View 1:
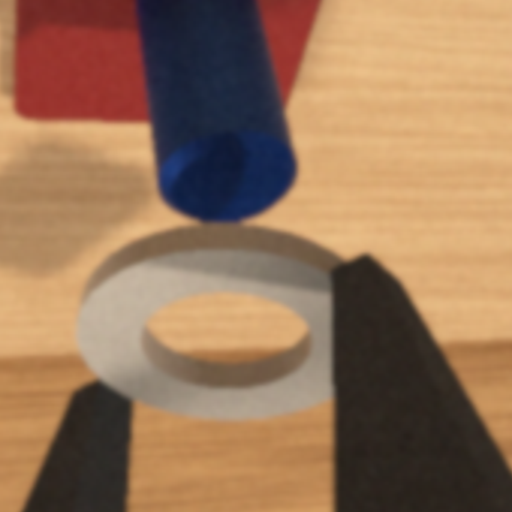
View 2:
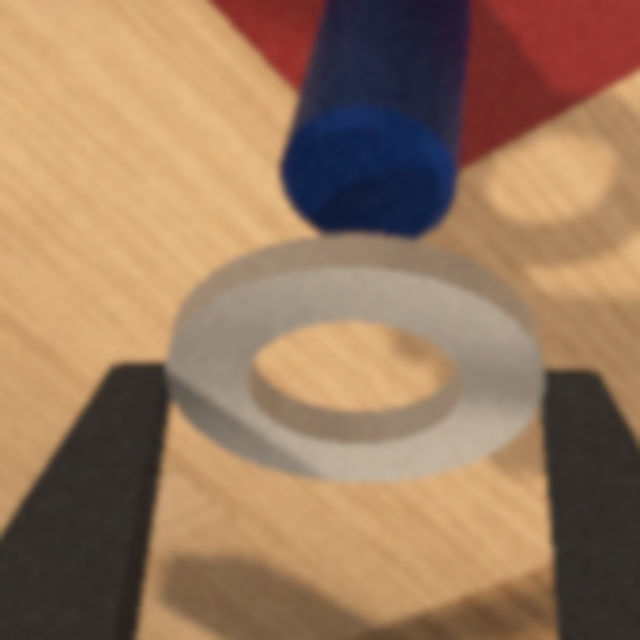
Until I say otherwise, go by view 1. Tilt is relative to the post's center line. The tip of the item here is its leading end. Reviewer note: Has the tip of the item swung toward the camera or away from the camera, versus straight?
The tip has swung 5° away from the camera.

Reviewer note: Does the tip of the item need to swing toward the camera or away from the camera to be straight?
The tip needs to swing 5° toward the camera.

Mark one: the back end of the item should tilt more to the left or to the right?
right

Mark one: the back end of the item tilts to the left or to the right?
left

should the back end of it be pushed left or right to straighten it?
right

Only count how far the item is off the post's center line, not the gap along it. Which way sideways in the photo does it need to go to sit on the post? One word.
right

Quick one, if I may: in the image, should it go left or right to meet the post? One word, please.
right

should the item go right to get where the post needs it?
yes

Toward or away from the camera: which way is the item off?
Toward the camera

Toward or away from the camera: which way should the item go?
Away from the camera

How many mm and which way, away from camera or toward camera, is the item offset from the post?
2.6 mm toward the camera.
